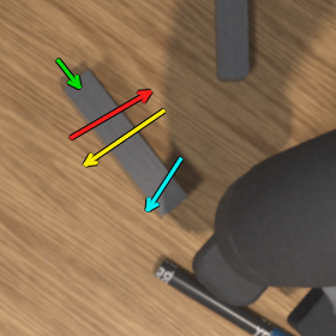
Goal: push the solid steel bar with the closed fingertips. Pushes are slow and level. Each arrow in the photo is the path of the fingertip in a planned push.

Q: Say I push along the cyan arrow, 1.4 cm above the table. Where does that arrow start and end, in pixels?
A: From (180, 159) to (147, 209)

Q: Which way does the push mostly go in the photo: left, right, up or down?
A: down

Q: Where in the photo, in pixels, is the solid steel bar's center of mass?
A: (124, 145)

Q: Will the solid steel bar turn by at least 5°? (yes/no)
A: yes
